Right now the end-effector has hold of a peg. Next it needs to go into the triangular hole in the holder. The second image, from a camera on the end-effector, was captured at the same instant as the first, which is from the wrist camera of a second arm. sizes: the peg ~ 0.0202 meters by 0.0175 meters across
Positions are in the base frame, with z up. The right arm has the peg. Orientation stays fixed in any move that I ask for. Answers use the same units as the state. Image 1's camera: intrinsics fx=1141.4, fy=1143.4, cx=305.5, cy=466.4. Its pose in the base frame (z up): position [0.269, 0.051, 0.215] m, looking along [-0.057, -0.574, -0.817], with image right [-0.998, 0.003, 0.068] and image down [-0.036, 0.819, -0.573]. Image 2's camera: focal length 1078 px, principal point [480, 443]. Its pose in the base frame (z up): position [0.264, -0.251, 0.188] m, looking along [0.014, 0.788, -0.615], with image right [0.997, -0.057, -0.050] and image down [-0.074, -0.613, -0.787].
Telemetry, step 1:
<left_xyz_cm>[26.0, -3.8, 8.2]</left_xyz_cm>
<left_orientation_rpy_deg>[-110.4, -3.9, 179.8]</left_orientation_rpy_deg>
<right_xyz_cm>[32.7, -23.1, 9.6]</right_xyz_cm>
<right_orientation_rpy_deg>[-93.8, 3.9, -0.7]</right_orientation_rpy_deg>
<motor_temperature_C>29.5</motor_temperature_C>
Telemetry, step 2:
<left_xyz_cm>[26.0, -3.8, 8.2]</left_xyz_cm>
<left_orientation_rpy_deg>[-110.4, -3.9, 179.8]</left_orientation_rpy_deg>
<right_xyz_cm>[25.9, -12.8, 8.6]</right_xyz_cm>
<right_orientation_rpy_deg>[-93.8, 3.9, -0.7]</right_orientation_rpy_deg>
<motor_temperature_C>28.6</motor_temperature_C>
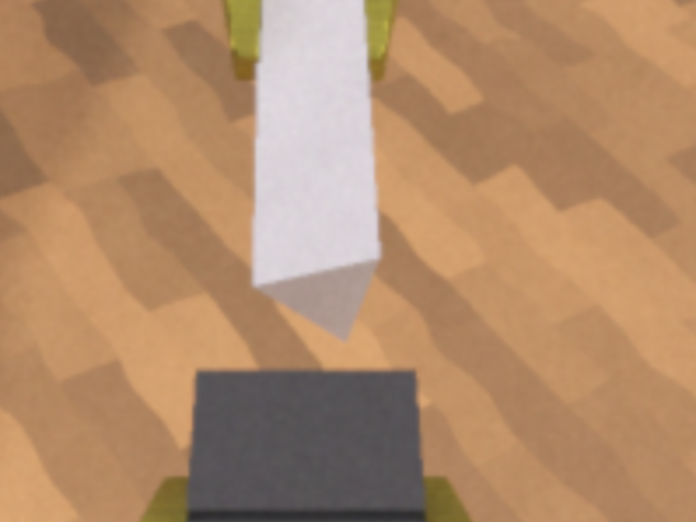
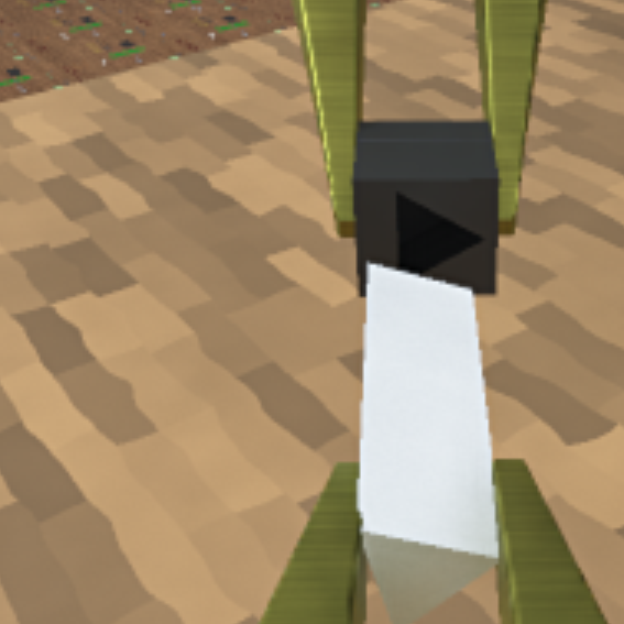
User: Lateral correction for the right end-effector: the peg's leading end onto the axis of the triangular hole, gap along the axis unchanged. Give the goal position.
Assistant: [26.2, -12.8, 8.7]
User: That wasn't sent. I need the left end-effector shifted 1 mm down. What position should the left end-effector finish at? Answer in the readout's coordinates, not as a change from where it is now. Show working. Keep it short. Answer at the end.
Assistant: Now at [26.0, -3.8, 8.2]
Move by [0.0, 0.0, -0.1]
x: 26.0 + 0.0 = 26.0
y: -3.8 + 0.0 = -3.8
z: 8.2 - 0.1 = 8.1
Answer: [26.0, -3.8, 8.1]
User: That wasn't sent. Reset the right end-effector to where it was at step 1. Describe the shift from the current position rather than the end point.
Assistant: [6.8, -10.3, 1.0]
